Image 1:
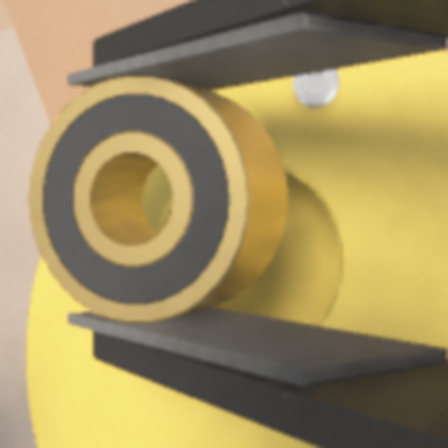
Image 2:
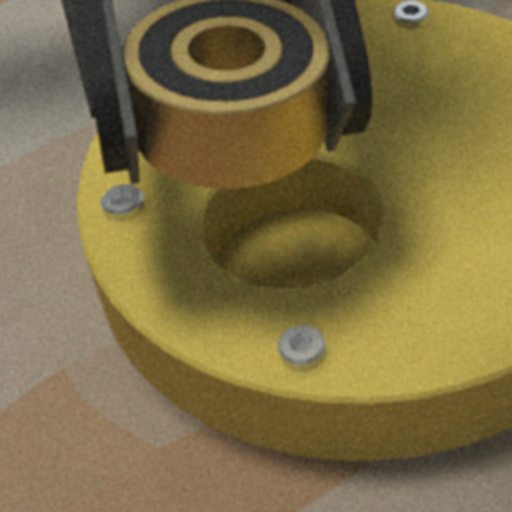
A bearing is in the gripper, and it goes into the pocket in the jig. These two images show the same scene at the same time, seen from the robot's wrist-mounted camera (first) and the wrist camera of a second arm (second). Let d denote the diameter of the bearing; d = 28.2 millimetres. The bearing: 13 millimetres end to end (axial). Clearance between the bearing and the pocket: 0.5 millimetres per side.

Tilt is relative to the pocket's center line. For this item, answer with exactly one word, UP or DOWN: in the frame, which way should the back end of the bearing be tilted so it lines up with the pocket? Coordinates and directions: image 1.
UP

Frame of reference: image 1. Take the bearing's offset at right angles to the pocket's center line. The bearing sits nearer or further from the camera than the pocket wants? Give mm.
Further, 1 mm.

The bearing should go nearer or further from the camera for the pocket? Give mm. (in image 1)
Nearer, 1 mm.

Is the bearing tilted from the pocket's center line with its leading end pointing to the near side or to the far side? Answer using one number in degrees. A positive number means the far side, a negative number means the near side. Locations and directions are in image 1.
1
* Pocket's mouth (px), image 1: (242,258)
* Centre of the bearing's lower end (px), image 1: (179,199)
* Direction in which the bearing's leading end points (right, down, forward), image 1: [0.48, 0.00, 0.88]
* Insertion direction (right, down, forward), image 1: [0.49, 0.08, 0.87]
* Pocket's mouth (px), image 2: (291,216)
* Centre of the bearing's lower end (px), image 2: (231,122)
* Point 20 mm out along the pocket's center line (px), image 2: (280,124)
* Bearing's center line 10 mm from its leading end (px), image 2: (227,67)
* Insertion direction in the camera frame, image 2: [0.02, 0.72, 0.70]
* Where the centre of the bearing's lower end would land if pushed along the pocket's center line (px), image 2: (247,226)
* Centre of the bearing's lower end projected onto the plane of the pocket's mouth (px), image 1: (243,210)

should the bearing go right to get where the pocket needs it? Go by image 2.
yes

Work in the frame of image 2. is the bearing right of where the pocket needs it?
no
